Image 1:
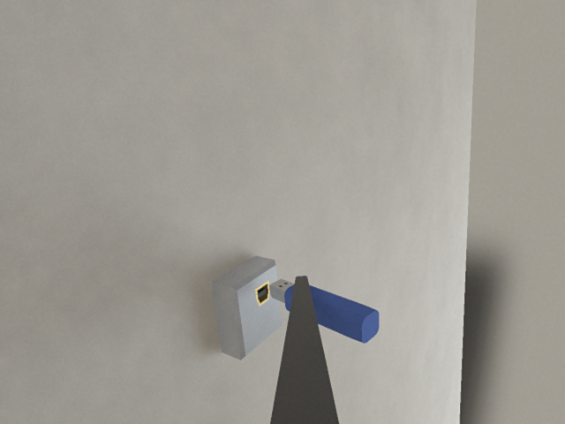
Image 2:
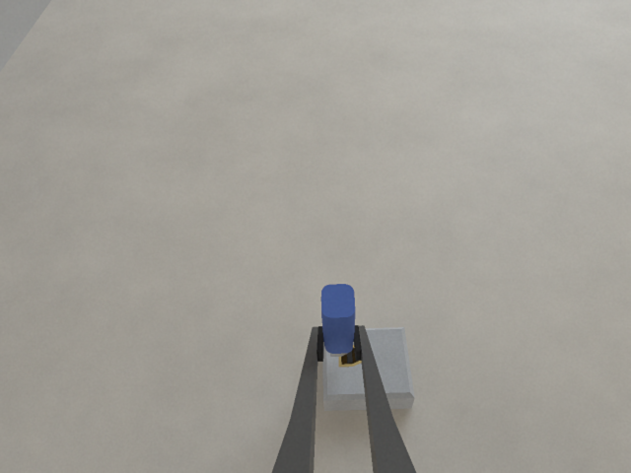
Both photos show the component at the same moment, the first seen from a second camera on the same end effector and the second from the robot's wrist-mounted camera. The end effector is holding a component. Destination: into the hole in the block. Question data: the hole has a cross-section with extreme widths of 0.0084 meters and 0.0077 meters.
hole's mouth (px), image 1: (263,293)
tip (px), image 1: (275,288)
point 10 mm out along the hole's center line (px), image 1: (279,298)
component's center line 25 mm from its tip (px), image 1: (315,304)
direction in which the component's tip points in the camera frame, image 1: [-0.71, -0.15, 0.69]
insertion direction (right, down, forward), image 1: [-0.81, -0.11, 0.57]
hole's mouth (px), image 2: (349,355)
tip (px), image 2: (338,347)
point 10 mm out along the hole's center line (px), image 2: (349,345)
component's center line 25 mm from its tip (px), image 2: (338,328)
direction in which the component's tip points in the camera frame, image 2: [0.05, 0.50, 0.86]
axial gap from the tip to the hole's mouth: 8.0 mm
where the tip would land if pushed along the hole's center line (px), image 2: (339,355)
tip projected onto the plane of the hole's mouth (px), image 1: (262,285)
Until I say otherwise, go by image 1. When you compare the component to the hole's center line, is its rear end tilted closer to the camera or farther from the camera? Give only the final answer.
closer
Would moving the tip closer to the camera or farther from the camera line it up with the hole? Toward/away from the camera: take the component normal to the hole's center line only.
farther
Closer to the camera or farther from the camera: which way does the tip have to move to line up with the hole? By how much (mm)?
2.7 mm farther
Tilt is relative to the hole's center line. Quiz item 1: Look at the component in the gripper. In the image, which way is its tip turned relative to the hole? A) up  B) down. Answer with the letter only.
A
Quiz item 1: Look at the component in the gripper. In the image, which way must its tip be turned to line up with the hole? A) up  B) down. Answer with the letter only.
B
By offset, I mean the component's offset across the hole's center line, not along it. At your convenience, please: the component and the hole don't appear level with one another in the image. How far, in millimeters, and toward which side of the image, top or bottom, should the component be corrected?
Toward the bottom, 4.0 mm
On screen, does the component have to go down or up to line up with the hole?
Down
